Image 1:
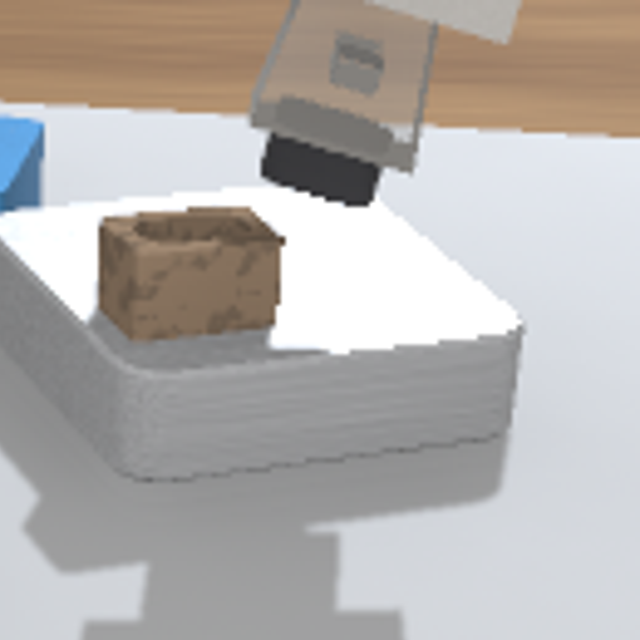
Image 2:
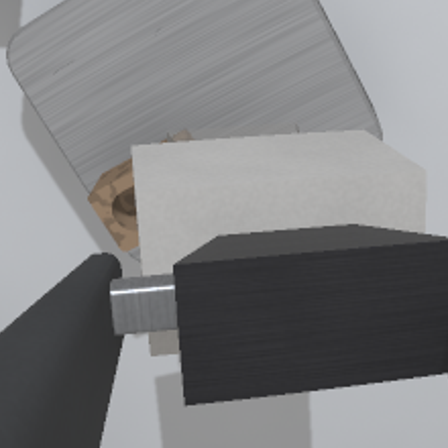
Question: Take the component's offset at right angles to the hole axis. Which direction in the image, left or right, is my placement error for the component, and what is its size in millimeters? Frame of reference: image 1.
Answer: Right, 19 mm

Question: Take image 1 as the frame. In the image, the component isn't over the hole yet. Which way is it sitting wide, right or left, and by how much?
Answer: Right, 19 mm

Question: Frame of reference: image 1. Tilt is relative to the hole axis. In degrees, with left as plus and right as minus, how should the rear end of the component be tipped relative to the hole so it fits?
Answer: +12°

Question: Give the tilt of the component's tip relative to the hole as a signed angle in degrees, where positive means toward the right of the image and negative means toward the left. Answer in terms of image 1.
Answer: -12°

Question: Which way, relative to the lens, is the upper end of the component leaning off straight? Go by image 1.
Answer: Away from the lens

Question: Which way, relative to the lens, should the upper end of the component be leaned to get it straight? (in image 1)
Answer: Toward the lens

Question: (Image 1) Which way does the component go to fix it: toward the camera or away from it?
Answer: Toward the camera, 10 mm.
